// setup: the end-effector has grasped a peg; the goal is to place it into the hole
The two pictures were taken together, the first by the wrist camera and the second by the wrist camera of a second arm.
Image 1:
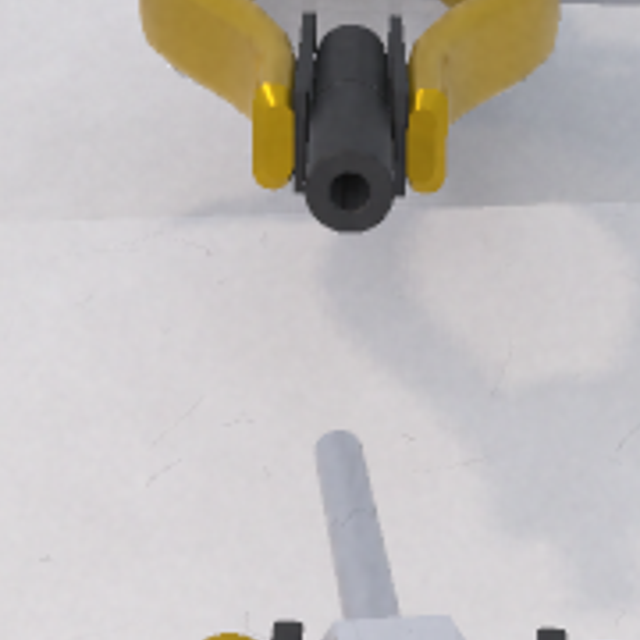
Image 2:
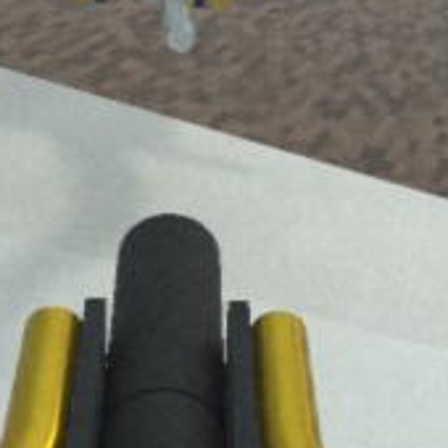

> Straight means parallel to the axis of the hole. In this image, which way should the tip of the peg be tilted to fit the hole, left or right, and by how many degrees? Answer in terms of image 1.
Right, 6 degrees
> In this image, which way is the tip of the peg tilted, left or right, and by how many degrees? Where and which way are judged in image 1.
Left, 6 degrees
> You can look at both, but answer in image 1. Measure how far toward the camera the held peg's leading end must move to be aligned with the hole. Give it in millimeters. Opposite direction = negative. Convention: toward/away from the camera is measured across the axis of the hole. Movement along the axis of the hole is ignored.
+1
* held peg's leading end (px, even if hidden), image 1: (337, 448)
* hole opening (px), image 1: (349, 192)
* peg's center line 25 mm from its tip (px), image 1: (370, 609)
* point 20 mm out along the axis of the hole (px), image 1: (349, 254)
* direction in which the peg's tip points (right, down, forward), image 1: [-0.21, -0.36, 0.91]
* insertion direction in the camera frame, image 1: [-0.11, -0.35, 0.93]
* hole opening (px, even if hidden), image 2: (169, 257)
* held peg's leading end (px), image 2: (181, 40)
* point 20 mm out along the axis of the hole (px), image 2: (172, 168)
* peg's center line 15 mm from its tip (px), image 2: (172, 5)
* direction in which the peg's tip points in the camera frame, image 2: [0.15, 0.33, -0.93]
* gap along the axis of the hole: 63 mm
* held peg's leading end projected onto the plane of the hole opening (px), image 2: (176, 265)
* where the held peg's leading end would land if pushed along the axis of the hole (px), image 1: (343, 200)
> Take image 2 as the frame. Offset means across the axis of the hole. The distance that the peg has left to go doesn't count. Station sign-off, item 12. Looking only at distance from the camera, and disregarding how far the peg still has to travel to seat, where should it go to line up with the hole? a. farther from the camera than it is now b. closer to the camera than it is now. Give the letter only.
b
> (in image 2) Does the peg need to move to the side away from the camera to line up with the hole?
No
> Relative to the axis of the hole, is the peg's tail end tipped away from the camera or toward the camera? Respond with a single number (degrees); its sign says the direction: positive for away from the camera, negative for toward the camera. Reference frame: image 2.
0
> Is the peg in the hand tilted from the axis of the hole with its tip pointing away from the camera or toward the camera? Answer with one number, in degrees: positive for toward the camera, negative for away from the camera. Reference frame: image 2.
0
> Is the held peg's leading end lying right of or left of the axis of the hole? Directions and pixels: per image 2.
right
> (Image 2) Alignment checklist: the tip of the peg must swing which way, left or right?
left
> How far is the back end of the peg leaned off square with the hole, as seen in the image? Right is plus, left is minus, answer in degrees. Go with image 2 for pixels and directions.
-6°
